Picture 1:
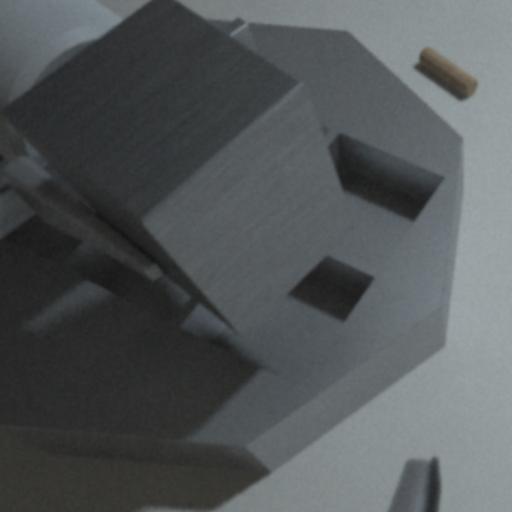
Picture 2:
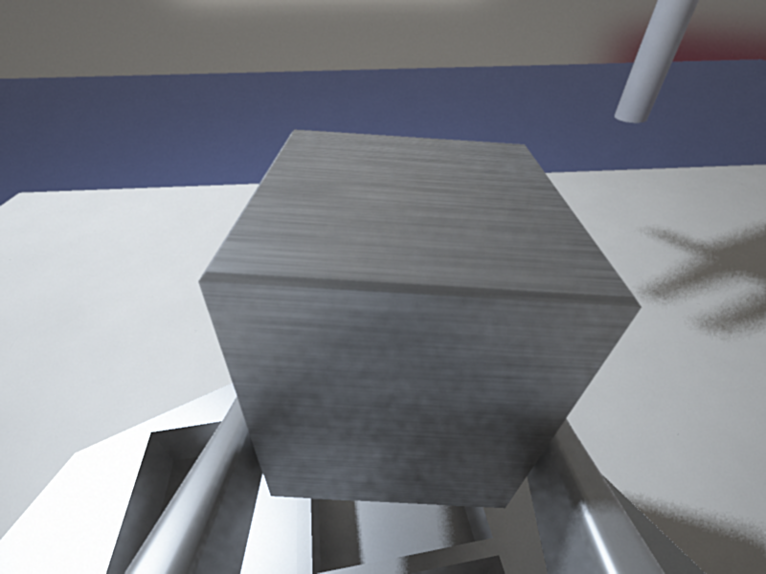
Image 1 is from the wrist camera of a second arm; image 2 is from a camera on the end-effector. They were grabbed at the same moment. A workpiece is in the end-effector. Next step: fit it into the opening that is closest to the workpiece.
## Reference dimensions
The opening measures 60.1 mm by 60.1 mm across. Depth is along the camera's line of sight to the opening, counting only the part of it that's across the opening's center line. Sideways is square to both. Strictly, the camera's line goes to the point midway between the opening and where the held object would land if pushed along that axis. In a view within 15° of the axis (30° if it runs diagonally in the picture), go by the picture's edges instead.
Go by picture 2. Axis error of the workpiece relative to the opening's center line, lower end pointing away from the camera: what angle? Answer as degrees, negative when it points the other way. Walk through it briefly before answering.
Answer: If it were straight, the workpiece would be seen about 32° from end-on
It's seen about 33° from end-on
Its back end leans 33 - 32 = 1° farther from the camera, so its lower end points closer to the camera
=> -1
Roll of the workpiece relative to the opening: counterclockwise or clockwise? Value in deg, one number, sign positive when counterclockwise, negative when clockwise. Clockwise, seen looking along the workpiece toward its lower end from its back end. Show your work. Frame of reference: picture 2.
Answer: Across its lower end, its midline runs from [298, 396] to [480, 406]
Matched to the opening, that would run from [296, 412] to [476, 391]
So it's rolled about 11° clockwise
=> -11
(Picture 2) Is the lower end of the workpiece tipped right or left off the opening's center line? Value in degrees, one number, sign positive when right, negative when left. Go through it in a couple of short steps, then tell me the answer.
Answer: Lower end at [389, 401]
50 mm back along its center line: [404, 274]
If it were straight, that would be at [390, 274]
The difference has a component of 14.4 px right
At about 4.52 px/mm, that's 14.4 / 4.52 = 3.2 mm
Its back end leans asin(3.2 / 50) = 4° that way, so its lower end points left
=> -4
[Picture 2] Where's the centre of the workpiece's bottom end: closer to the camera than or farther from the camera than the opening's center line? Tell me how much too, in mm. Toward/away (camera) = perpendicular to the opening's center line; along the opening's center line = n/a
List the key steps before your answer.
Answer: Picture 2: lower end at [389, 401], opening at [389, 464]
Picture 1: lower end at [245, 239], opening at [280, 301]
Let g be the gap along the axis, d the offset away from picture 2's camera, and s the offset to the right in picture 2
s ≈ 0.2 mm
In picture 2 it looks 17.4 mm out along the axis: 0.41 g + 0.91 d = 17.4
In picture 1 it looks 25.7 mm out along the axis: 0.56 g - 0.76 d - 0.31 s = 25.7
Solving: g = 44.7 mm, d = -1.0 mm
=> closer, 1.0 mm
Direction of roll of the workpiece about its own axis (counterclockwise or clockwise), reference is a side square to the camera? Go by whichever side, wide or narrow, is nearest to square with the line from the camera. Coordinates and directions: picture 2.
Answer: counterclockwise
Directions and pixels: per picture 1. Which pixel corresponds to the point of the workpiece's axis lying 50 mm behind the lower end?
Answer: [186, 147]
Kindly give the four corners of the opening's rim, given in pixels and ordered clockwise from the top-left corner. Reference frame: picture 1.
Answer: [263, 225], [375, 277], [299, 387], [179, 326]
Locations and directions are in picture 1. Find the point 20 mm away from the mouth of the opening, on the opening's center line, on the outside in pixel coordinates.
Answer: [266, 276]
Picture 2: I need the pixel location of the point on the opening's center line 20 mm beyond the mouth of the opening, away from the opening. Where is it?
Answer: [389, 438]
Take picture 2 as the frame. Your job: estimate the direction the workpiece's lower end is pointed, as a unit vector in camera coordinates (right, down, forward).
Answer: [-0.05, 0.76, 0.65]
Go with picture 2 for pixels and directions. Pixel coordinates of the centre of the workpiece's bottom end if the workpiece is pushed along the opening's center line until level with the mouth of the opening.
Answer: [389, 466]
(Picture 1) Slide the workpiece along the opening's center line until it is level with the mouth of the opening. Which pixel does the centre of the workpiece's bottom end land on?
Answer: [278, 300]
